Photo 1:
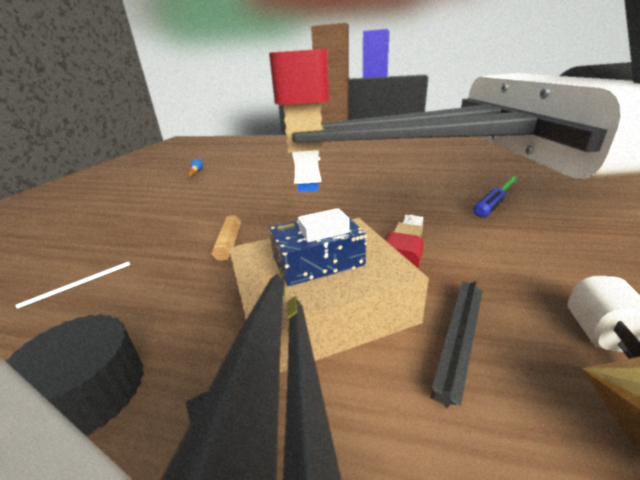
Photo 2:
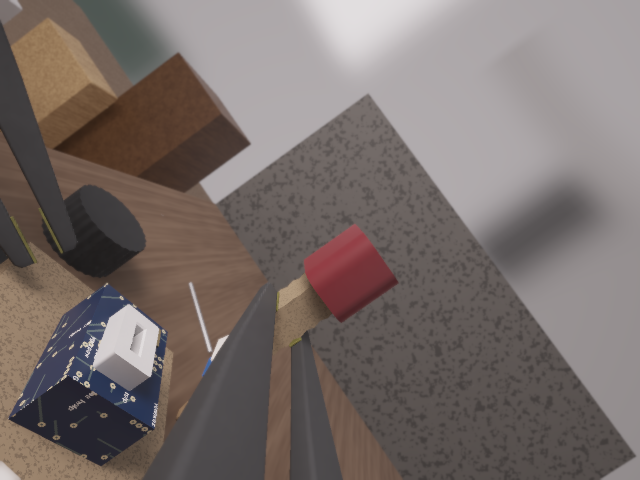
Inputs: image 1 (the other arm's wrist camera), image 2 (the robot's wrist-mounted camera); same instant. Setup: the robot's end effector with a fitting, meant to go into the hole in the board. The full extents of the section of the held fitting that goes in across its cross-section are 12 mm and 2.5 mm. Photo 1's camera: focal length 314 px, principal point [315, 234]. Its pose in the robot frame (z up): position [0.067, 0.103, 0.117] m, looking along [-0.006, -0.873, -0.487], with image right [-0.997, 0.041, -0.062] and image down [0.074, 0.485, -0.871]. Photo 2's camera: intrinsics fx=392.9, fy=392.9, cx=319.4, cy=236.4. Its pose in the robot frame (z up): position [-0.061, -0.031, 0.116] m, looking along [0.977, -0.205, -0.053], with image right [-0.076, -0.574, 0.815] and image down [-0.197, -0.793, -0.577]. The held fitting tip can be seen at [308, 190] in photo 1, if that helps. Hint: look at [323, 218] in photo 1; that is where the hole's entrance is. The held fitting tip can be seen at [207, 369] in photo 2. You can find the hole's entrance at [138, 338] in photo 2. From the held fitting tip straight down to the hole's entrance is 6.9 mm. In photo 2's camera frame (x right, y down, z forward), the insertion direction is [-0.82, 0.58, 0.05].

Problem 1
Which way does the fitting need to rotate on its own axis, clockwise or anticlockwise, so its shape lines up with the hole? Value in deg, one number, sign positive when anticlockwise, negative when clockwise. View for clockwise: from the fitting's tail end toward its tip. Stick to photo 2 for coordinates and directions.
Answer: 18.2
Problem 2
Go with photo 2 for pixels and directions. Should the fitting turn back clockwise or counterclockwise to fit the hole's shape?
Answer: counterclockwise
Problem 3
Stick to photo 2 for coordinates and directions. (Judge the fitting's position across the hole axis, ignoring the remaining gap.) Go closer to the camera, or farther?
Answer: Closer.
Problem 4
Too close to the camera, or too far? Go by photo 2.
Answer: Too far.
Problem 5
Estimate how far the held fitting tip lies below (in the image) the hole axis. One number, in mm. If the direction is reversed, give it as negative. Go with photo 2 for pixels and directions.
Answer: 22
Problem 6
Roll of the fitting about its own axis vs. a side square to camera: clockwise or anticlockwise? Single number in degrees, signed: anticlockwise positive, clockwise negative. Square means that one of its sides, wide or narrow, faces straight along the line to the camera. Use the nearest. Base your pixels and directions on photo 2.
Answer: 17.8
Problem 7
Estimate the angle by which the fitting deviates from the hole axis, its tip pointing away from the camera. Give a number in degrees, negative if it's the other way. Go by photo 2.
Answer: 0.3
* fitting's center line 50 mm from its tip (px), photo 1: [301, 100]
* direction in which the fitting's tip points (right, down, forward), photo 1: [0.06, 0.87, 0.49]
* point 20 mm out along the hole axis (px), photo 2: [188, 303]
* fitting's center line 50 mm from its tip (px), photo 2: [322, 288]
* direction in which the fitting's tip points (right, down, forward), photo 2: [-0.81, 0.58, 0.06]
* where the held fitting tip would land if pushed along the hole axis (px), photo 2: [192, 380]
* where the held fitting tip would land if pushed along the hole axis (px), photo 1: [309, 201]
